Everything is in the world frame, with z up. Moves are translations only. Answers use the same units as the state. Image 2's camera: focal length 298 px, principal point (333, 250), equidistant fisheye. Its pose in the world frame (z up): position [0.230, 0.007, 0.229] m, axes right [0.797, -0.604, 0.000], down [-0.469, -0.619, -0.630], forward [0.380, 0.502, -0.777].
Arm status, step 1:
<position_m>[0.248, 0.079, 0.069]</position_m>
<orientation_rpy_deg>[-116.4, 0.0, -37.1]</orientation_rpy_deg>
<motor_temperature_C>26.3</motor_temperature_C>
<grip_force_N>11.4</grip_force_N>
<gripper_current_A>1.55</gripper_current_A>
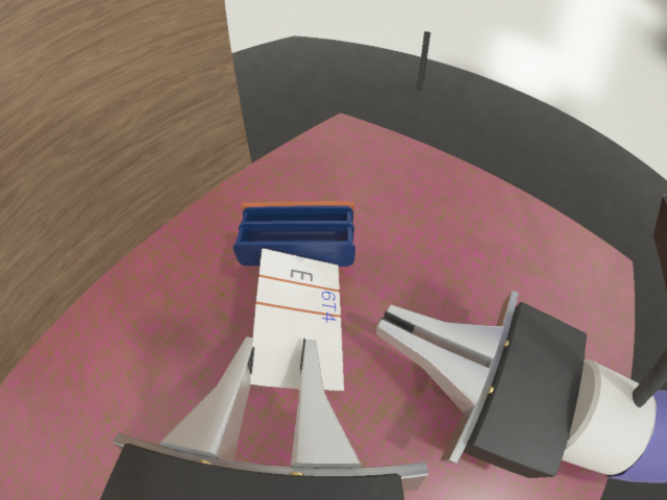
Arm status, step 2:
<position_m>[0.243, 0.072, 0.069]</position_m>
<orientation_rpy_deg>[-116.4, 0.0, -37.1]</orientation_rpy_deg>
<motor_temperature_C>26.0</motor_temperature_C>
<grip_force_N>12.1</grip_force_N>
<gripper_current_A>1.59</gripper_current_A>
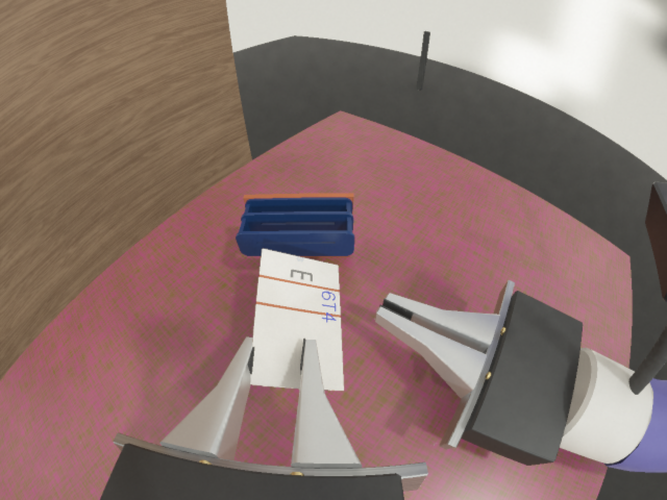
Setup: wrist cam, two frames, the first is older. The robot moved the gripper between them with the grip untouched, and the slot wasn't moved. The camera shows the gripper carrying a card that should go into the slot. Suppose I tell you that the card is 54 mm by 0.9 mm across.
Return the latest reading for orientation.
[-116.4, 0.0, -37.1]

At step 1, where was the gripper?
[0.248, 0.079, 0.069]
